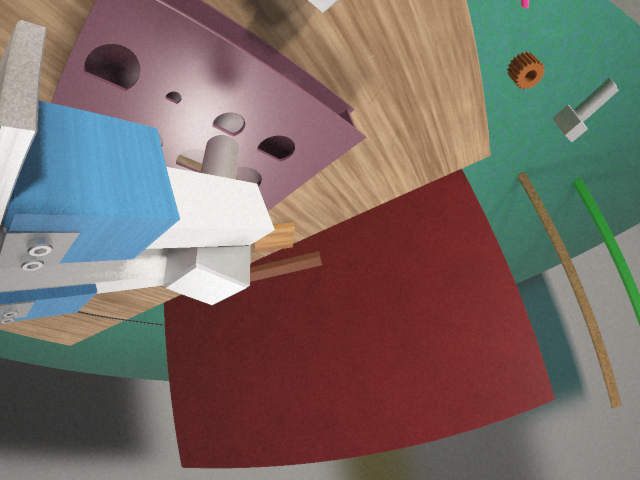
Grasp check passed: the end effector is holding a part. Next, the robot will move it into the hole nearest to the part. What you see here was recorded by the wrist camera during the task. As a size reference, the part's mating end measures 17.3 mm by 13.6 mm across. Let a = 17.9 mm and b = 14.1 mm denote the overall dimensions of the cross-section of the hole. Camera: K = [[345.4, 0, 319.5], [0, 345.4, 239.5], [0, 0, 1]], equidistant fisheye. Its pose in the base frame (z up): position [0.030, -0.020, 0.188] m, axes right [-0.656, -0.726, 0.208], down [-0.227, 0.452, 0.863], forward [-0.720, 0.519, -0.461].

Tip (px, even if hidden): (222,147)
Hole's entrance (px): (228,125)
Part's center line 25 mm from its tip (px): (217,182)
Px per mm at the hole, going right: 1.7
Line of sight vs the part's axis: 41 degrees
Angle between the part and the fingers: 62 degrees
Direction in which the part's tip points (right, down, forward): [-0.09, -0.83, 0.56]

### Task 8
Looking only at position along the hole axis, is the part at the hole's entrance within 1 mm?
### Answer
No
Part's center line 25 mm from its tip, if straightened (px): (224,184)
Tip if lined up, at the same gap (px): (230,158)
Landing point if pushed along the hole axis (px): (221,114)

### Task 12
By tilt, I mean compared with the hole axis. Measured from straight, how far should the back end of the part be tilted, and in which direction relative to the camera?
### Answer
5°, away from the camera

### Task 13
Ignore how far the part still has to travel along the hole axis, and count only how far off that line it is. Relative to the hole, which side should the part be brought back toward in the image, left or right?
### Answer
Right

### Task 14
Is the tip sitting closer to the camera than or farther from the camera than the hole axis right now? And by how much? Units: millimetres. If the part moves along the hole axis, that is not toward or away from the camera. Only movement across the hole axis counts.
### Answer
8.9 mm closer

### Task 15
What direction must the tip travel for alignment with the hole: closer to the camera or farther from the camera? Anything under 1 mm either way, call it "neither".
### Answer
Farther

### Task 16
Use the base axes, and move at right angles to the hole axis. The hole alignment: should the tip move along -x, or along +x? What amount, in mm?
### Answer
8.7 mm -x

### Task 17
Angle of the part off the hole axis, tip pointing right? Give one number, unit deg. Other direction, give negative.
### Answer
8

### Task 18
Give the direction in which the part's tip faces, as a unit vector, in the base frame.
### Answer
[-0.16, -0.02, -0.99]

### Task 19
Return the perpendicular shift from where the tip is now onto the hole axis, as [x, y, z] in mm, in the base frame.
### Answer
[-8.7, 4.5, 0.0]
